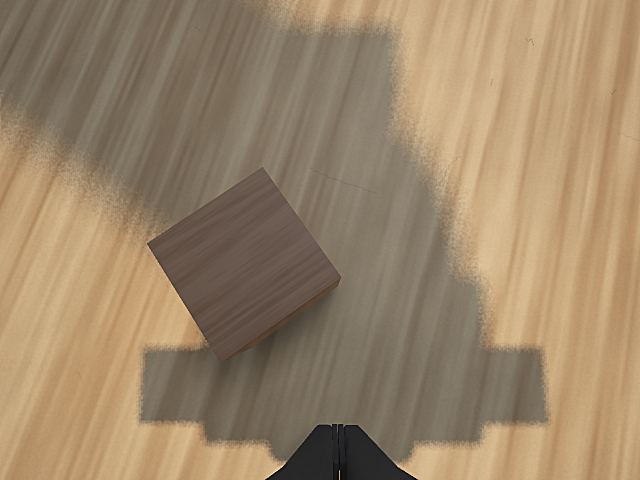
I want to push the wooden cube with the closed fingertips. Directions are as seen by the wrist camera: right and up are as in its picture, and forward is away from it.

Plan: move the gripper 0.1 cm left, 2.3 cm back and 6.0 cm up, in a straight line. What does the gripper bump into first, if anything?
The wooden cube
